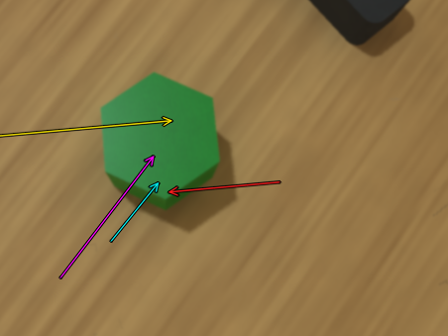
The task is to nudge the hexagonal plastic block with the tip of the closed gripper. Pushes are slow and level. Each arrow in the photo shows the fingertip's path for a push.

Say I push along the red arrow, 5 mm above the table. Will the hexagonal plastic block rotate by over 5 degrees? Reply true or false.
true
